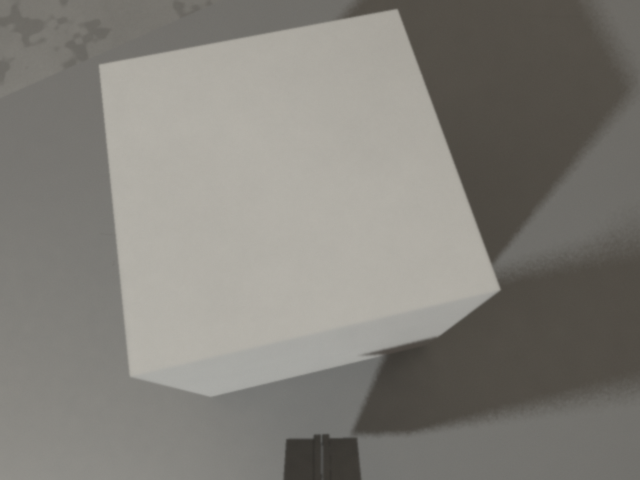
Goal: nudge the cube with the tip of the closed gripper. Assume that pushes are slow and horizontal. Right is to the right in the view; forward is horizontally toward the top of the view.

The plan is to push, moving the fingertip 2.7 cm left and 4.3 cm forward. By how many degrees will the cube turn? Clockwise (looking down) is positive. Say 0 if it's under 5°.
35

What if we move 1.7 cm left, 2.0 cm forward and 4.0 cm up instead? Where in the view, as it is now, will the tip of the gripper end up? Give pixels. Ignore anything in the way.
(214, 356)
